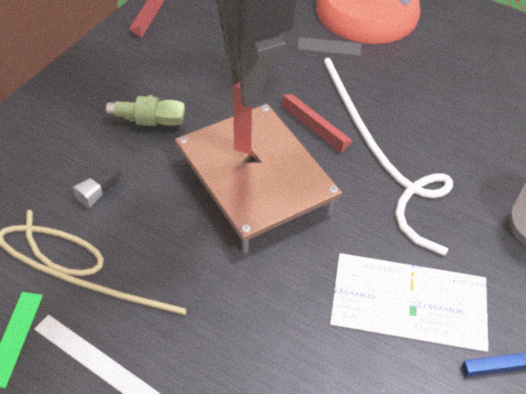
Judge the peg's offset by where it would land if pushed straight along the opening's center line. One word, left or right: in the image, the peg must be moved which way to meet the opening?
right
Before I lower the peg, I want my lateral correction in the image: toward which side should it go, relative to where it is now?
The right.
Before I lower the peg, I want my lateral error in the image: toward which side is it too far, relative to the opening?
The left.
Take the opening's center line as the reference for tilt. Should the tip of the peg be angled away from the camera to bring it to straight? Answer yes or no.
no
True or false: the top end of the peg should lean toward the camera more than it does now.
False
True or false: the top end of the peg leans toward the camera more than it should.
True
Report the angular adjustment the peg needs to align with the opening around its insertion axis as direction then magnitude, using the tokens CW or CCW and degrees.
CCW 19
